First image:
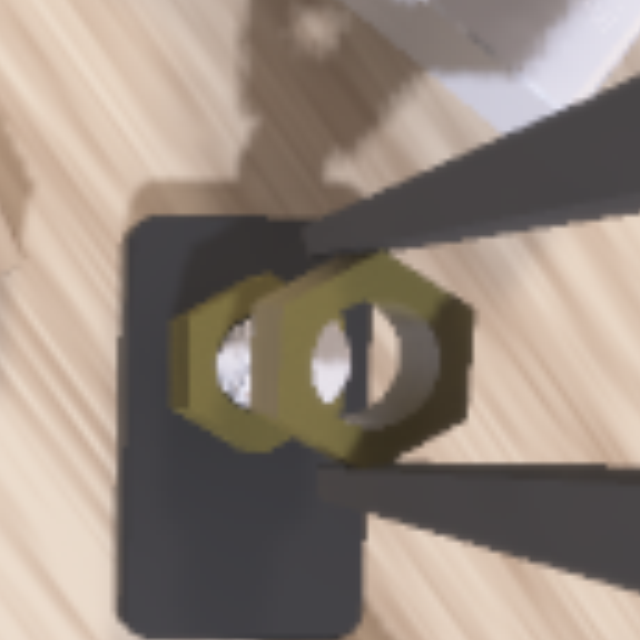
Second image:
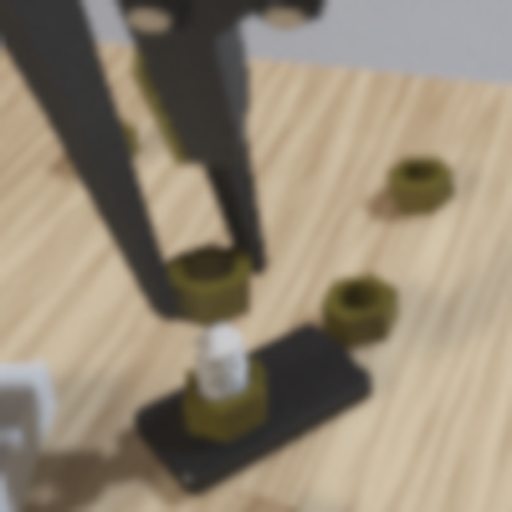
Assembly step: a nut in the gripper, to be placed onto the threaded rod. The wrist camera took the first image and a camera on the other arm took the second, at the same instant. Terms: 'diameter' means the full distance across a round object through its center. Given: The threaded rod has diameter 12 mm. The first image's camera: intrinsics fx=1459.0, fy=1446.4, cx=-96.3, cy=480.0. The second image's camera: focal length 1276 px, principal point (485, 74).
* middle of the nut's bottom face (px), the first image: (340, 357)
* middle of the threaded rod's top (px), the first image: (301, 360)
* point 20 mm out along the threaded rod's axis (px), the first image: (367, 355)
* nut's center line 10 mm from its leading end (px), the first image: (375, 363)
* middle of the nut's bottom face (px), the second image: (210, 302)
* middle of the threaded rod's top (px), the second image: (216, 340)
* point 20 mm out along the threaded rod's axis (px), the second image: (207, 275)
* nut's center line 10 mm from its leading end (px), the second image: (208, 268)
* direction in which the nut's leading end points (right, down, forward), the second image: [-0.05, 0.90, 0.44]
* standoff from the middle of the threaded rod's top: 11.7 mm
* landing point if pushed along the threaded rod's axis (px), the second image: (216, 340)
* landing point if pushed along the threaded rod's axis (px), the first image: (303, 359)
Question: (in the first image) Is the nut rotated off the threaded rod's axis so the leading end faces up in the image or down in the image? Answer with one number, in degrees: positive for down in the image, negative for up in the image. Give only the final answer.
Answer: -5
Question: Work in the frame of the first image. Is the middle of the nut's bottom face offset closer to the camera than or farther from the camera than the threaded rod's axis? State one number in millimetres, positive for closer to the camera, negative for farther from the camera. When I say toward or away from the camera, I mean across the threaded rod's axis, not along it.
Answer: -0.2
